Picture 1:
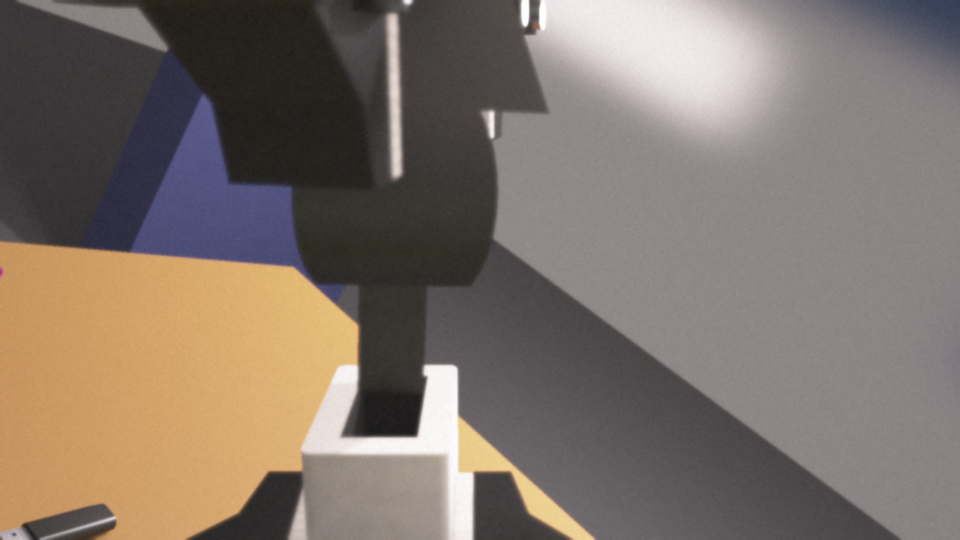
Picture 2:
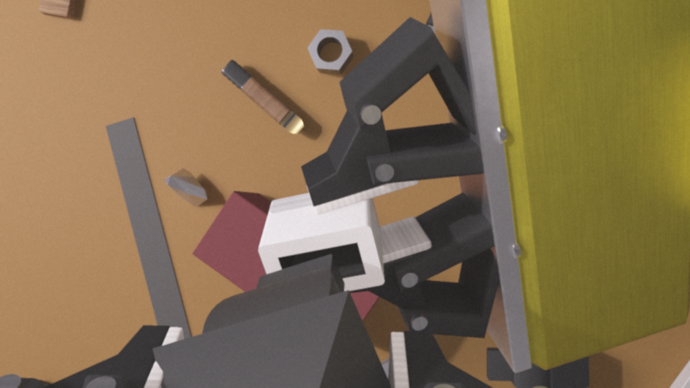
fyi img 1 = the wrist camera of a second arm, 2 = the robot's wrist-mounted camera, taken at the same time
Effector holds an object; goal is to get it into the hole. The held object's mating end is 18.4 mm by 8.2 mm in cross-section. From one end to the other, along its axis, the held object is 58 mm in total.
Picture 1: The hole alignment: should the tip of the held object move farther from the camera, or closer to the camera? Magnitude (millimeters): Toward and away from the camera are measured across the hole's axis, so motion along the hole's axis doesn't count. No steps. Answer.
closer, 4.7 mm

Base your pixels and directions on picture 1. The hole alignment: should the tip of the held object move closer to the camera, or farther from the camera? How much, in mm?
closer, 4.7 mm

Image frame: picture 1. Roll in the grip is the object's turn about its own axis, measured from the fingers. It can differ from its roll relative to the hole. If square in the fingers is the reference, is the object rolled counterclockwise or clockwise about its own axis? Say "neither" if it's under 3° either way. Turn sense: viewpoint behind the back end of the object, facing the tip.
counterclockwise

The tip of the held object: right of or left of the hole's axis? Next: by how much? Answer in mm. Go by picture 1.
right, 0.3 mm

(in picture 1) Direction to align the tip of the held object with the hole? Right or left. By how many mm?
left, 0.3 mm

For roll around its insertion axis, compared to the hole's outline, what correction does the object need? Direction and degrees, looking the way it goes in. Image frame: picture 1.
Clockwise 7°

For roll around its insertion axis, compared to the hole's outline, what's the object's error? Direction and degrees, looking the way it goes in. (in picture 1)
Counterclockwise 7°

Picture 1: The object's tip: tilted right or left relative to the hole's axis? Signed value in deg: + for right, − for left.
-3

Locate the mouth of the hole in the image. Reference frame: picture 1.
[387, 403]

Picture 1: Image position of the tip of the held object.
[389, 367]

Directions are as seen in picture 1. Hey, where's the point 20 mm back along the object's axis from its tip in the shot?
[392, 221]

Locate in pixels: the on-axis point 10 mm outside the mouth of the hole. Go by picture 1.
[385, 330]

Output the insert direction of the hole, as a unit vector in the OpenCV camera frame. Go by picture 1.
[0.00, 0.97, 0.25]

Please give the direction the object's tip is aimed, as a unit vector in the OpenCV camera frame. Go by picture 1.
[-0.05, 0.97, 0.25]

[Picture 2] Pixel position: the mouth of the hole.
[322, 265]

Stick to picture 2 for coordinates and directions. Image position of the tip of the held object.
[302, 278]

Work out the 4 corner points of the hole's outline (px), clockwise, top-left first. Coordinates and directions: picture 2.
[277, 257], [357, 242], [366, 274], [288, 288]

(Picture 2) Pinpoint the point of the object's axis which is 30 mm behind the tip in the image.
[287, 365]

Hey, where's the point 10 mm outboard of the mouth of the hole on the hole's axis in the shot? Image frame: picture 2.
[319, 291]

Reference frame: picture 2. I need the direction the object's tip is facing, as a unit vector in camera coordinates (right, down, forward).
[0.03, -0.42, 0.91]

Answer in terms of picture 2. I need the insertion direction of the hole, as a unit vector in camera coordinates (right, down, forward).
[0.02, -0.46, 0.89]

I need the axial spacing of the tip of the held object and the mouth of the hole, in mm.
3.2 mm

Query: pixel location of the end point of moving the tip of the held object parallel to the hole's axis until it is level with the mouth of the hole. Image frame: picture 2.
[303, 270]

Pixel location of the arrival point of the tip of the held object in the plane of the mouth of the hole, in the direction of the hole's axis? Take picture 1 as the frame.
[389, 389]

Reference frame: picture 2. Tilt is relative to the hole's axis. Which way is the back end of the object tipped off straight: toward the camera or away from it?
The back end is tipped toward the camera.

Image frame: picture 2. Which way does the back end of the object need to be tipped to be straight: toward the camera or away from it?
The back end needs to be tipped away from the camera.
